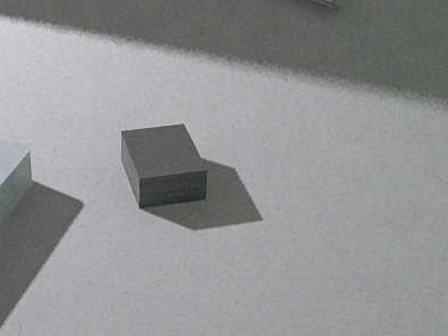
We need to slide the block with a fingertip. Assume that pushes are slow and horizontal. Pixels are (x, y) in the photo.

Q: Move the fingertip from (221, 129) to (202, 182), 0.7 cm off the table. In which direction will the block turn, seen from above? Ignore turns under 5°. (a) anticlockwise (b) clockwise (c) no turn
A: b
